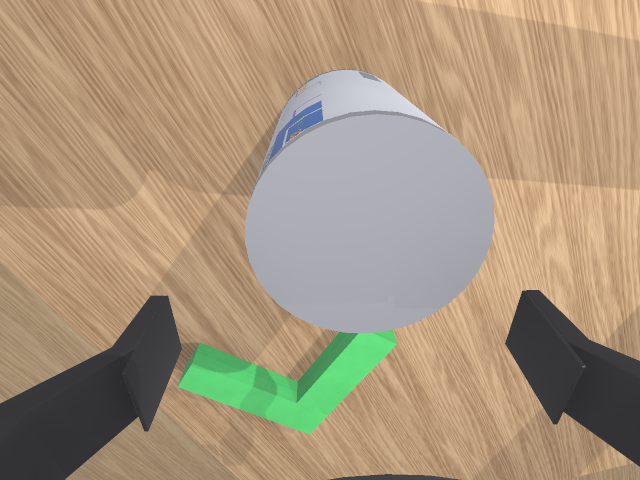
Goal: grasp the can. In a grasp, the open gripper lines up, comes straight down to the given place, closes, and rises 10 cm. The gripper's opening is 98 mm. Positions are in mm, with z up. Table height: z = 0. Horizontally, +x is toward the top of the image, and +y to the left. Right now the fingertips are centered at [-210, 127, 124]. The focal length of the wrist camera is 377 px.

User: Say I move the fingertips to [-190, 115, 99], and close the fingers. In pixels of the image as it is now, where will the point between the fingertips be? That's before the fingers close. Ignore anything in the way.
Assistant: [377, 218]

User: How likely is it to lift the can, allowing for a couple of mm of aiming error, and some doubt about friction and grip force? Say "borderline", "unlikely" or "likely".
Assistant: likely

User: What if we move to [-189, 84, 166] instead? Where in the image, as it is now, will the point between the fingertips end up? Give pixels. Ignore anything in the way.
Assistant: [623, 393]

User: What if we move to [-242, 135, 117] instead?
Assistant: [316, 375]
